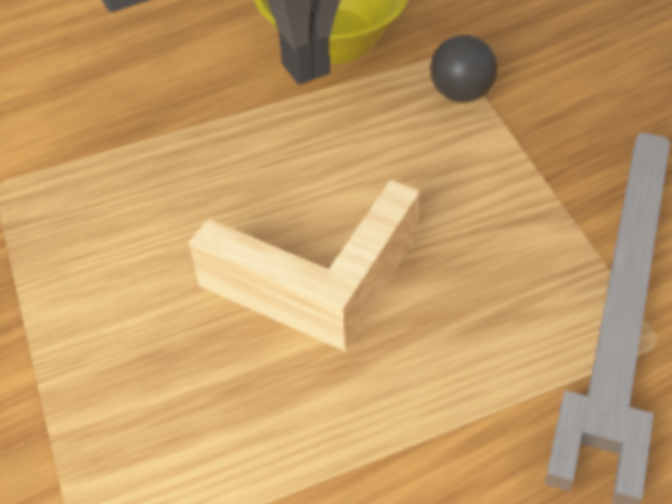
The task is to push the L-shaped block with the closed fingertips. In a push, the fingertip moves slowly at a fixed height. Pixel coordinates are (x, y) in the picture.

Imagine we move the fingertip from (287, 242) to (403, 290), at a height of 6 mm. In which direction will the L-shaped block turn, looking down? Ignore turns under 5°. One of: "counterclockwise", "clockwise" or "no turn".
clockwise

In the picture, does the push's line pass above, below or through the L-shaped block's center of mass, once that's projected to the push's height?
Above it

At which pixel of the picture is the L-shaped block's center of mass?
(319, 270)

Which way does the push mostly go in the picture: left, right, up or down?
right
